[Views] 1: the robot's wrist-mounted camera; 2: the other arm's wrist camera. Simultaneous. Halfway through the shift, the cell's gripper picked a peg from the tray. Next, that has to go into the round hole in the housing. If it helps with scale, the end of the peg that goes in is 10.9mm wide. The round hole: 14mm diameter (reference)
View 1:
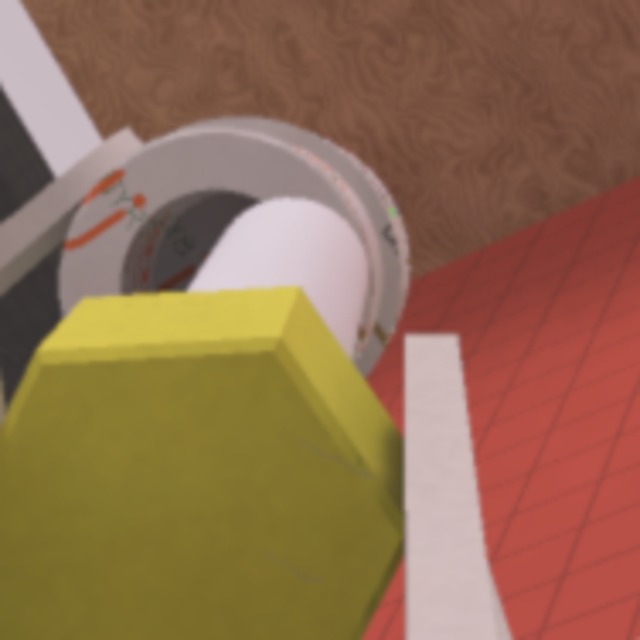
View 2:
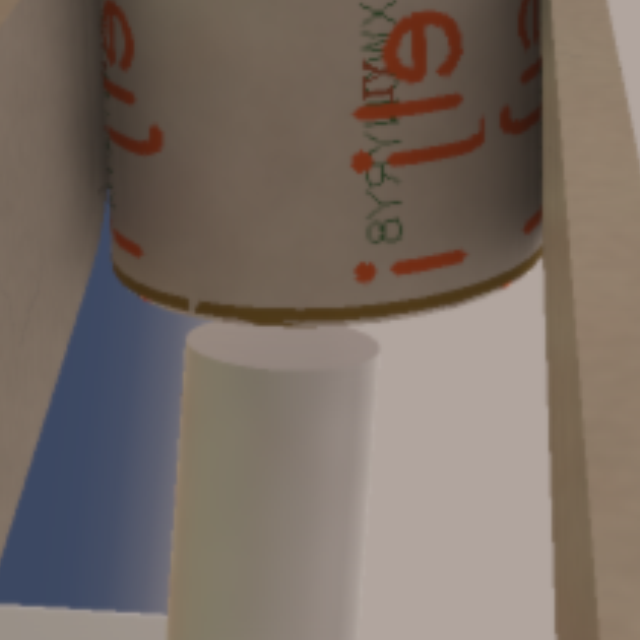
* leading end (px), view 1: (290, 275)
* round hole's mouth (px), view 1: (216, 285)
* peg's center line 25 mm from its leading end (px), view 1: (262, 341)
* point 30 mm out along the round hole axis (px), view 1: (166, 301)
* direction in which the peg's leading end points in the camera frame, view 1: [0.02, -0.17, 0.99]
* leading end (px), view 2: (283, 342)
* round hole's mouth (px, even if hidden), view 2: (330, 255)
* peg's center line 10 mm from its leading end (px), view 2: (271, 516)
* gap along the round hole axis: 6.7 mm
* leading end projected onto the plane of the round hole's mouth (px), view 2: (278, 228)
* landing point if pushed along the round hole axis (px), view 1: (297, 272)
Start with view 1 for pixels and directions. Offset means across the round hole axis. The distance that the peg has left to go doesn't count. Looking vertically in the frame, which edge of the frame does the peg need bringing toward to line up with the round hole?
The bottom edge
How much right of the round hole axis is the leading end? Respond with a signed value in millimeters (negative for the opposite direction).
5.9
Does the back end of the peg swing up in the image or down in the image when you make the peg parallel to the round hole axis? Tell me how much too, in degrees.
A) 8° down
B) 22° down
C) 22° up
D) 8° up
D
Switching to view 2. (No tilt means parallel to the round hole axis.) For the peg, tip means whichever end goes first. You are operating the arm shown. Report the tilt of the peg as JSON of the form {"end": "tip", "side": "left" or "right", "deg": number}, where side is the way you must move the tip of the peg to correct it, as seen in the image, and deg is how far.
{"end": "tip", "side": "left", "deg": 6}
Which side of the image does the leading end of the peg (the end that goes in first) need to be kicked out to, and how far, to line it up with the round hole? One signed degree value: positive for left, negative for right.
6°
